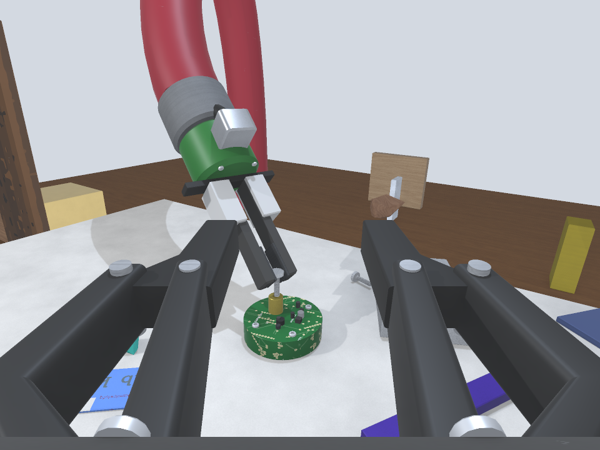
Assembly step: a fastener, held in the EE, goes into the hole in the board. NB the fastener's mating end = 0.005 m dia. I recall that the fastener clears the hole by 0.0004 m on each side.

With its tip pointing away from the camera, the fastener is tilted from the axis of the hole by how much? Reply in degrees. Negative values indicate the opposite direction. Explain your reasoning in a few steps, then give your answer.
Tip at (276, 295)
20 mm back along its center line: (276, 275)
If it were straight, that would be at (276, 275)
The difference has a component of 0.0 px toward the camera
At about 0.56 px/mm, that's 0.0 / 0.56 = 0.0 mm
Its rear end leans asin(0.0 / 20) = 0° that way
Answer: 0

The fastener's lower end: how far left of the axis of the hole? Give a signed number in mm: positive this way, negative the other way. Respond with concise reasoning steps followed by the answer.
Tip at (276, 295), hole at (275, 295)
Gap along the axis ≈ 1.4 mm
Pushed straight in, it lands at (276, 296)
Its miss has a component of 1.0 px right
Scale that way ≈ 1.15 px/mm
Offset = 1.0 / 1.15 = 0.9 mm
Answer: -0.9

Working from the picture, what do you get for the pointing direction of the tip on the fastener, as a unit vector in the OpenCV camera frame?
[-0.02, 0.94, 0.35]
